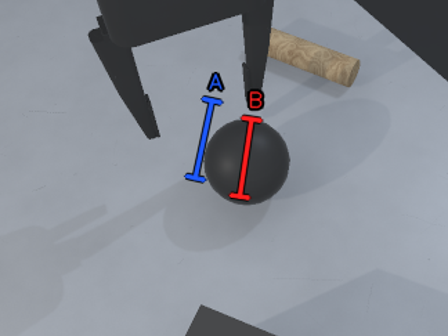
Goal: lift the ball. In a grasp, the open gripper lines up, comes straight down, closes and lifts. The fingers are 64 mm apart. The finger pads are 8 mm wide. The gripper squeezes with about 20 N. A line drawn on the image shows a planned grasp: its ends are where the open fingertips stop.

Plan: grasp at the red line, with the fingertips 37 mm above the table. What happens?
It's held firmly, and lifts cleanly.
